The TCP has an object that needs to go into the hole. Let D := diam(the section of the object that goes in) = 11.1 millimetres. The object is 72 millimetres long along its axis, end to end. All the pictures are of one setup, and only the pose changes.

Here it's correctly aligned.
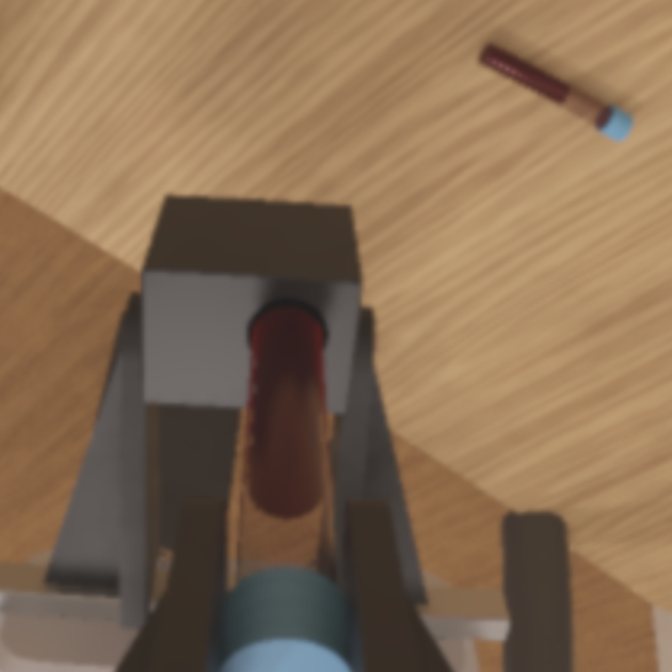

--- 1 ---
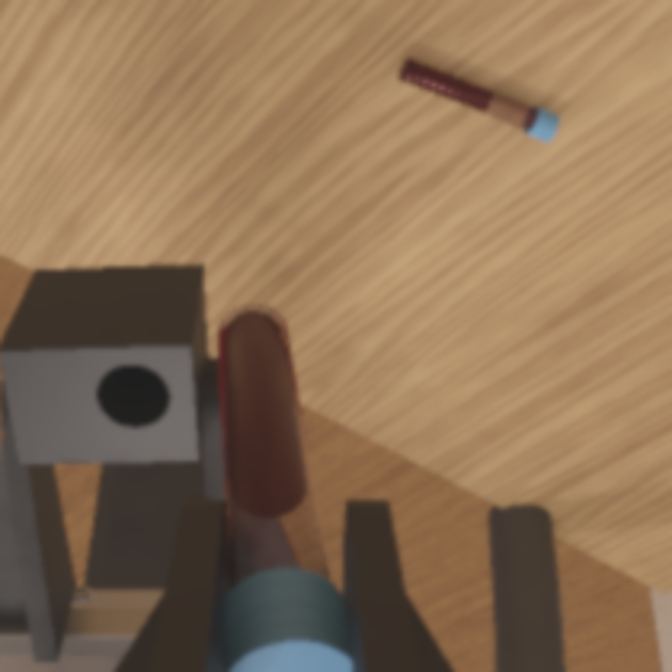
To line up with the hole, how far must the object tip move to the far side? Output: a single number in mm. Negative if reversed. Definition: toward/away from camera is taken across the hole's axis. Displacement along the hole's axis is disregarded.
20

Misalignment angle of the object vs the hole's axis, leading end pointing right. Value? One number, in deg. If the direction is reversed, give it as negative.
-3.9

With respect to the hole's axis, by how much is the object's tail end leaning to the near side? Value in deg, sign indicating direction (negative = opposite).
-0.2

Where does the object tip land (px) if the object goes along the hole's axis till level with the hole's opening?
[253, 308]

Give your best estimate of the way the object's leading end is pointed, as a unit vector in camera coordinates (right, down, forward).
[-0.08, -0.62, 0.78]

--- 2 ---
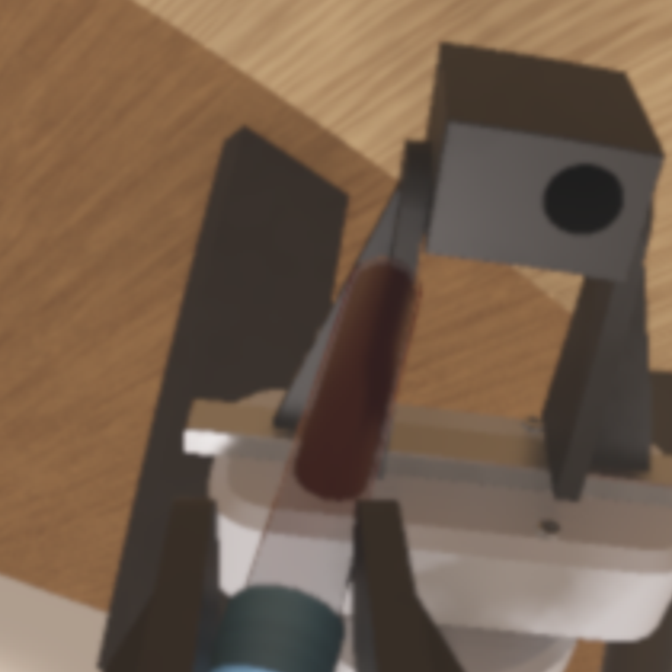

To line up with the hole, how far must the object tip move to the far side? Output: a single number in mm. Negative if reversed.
-4

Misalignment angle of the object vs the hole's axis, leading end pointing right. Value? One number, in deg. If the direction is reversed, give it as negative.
8.8

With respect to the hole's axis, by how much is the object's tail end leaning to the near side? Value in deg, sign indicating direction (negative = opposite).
-0.1

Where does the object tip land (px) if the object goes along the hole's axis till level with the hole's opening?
[388, 243]

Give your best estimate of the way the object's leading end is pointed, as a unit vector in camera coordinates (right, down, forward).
[0.24, -0.74, 0.63]

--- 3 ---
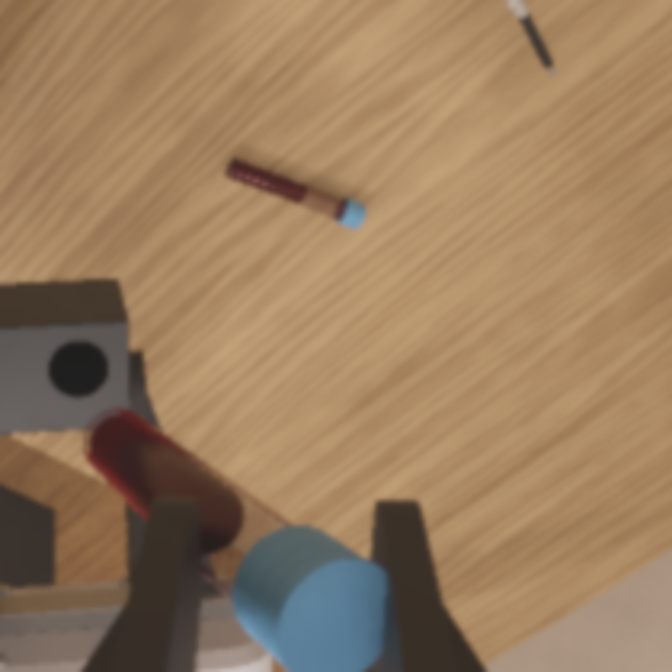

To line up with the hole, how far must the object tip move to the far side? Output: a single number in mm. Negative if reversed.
7

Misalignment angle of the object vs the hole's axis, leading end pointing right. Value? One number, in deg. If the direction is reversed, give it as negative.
-14.1

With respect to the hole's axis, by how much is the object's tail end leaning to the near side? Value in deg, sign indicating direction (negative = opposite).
8.5

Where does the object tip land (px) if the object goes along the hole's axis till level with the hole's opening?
[96, 333]

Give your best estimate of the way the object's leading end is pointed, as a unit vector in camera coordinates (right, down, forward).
[-0.45, -0.29, 0.84]

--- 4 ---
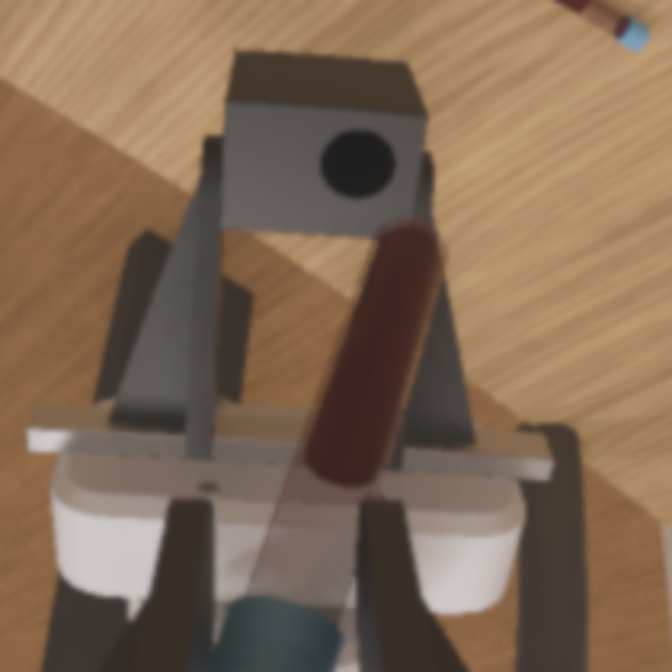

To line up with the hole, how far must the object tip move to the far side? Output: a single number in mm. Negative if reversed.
-2

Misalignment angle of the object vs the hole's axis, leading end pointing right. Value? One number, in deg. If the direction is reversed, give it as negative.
20.3

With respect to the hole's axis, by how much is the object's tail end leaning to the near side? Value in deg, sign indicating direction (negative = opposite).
-13.9

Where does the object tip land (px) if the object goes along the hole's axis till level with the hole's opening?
[393, 167]

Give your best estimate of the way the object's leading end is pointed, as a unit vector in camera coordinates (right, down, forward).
[0.29, -0.82, 0.49]

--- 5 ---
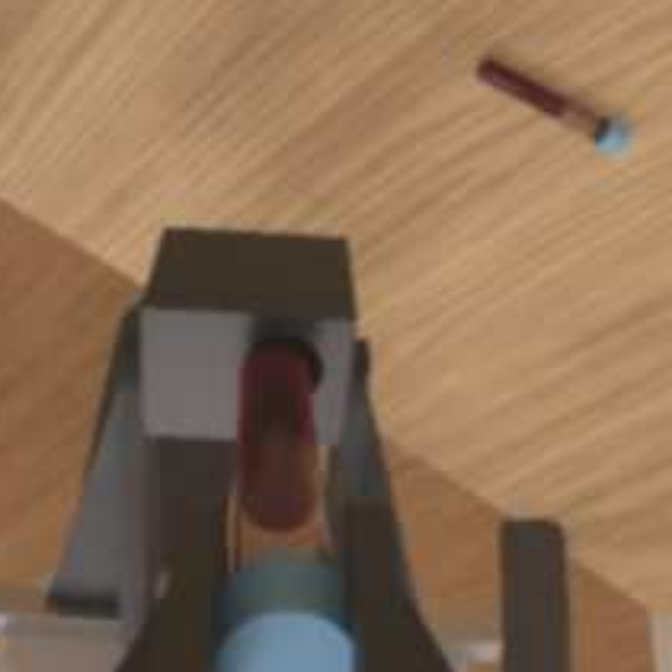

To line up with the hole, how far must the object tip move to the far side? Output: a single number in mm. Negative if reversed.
-1

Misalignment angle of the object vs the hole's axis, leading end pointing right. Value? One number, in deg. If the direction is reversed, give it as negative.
-1.7

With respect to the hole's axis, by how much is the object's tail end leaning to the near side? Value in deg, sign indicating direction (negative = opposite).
7.8

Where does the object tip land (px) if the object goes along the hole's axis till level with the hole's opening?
[274, 373]

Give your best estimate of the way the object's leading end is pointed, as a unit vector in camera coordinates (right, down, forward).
[-0.03, -0.49, 0.87]

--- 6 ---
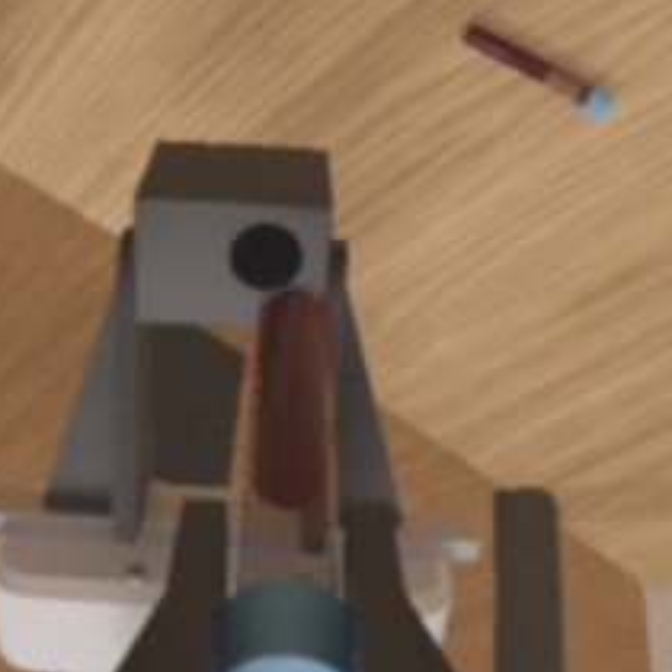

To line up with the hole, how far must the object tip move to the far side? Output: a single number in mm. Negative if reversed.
1

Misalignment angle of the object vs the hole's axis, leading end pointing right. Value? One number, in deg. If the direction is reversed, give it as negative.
0.9

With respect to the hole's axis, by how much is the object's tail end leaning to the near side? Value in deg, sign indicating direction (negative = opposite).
-5.4

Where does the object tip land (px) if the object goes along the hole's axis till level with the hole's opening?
[294, 255]

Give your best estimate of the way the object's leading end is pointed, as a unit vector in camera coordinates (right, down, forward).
[0.02, -0.68, 0.73]

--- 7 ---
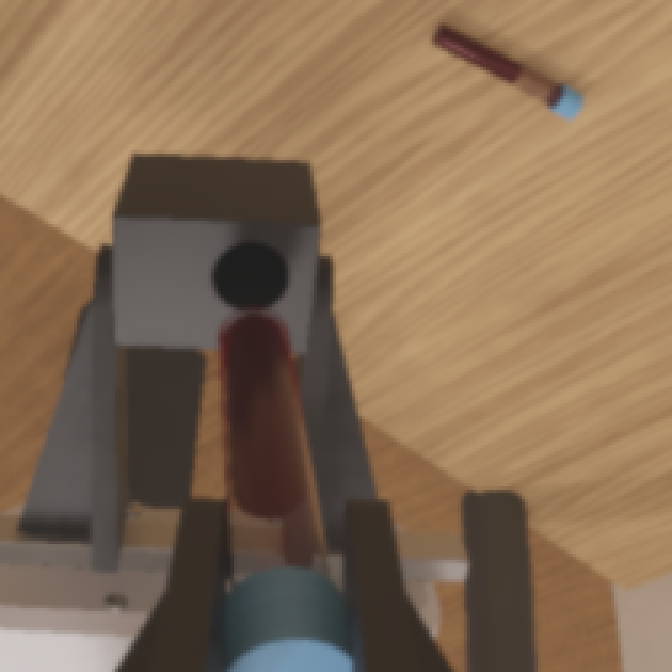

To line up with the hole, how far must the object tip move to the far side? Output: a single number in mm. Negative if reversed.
-4

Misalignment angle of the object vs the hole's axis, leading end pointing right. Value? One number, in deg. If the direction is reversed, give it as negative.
-2.4

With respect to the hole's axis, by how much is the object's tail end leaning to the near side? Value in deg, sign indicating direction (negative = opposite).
-0.1

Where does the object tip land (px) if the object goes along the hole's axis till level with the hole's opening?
[252, 298]

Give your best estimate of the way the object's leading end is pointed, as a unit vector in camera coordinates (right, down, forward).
[-0.08, -0.61, 0.79]
